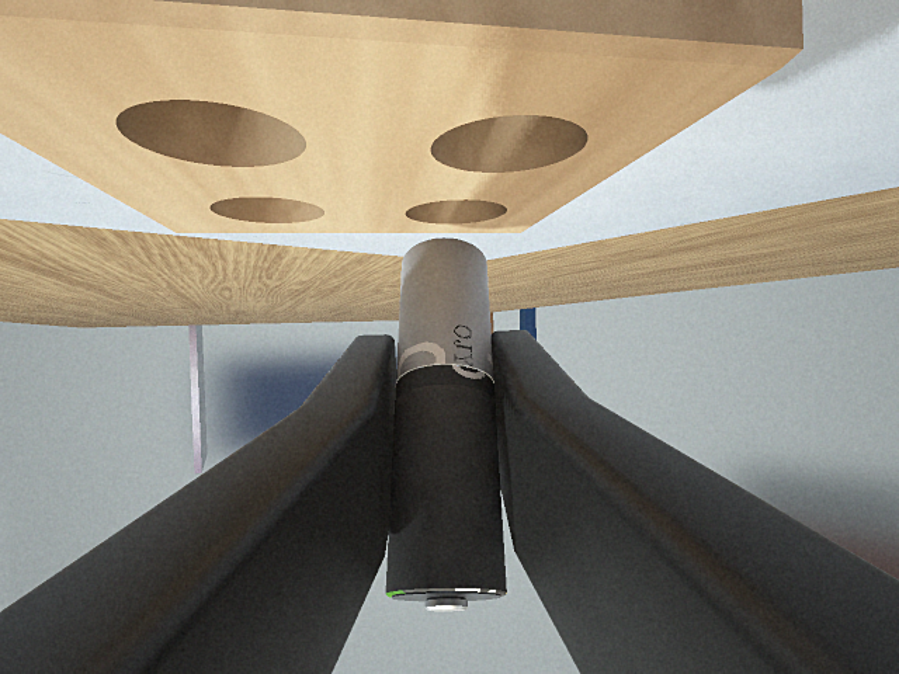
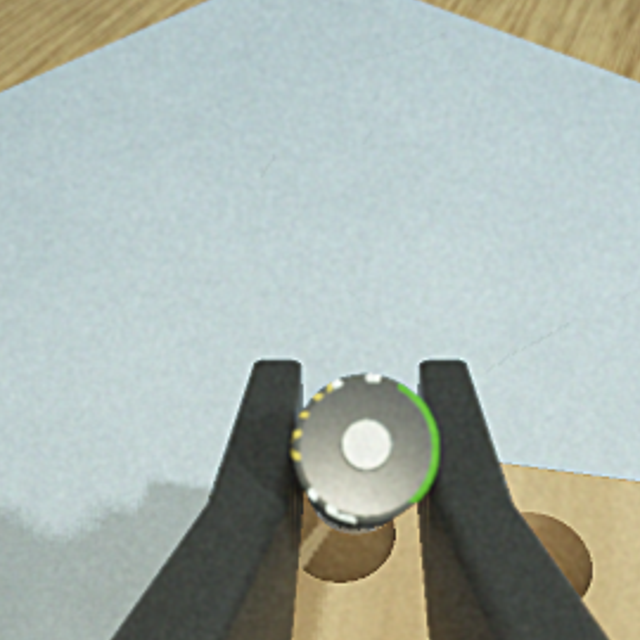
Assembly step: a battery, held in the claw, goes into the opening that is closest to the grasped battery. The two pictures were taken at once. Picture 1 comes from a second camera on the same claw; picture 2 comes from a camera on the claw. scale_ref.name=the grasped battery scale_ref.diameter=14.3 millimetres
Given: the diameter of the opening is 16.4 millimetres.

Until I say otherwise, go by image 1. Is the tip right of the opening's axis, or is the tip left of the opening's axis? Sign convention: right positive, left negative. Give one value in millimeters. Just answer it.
-2.2
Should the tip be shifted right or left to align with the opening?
Right
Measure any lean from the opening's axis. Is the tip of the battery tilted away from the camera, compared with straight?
Yes
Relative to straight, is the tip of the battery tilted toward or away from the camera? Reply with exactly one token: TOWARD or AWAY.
AWAY
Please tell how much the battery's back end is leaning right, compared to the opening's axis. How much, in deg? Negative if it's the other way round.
-1
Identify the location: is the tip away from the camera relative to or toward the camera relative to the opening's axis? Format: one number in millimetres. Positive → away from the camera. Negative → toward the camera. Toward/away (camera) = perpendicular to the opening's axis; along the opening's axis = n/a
3.0
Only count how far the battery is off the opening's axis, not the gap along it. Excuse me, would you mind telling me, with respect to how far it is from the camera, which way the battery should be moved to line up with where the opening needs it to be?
Nearer the camera
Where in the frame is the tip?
(444, 265)
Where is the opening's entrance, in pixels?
(456, 213)
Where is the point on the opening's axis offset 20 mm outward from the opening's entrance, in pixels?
(460, 336)
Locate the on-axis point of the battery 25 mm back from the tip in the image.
(445, 402)
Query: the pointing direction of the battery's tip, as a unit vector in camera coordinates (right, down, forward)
[-0.01, -0.86, 0.51]
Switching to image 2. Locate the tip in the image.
(355, 483)
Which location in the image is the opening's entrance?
(340, 532)
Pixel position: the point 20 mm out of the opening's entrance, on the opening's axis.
(339, 448)
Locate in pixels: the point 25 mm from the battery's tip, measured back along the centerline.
(359, 468)
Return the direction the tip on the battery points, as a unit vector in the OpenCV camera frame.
[-0.03, 0.33, 0.94]
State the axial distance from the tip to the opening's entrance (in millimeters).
7.9 mm
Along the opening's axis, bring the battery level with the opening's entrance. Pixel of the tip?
(355, 514)
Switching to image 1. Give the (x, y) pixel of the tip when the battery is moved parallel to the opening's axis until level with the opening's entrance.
(442, 217)
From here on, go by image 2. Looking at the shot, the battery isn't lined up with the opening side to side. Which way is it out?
Right
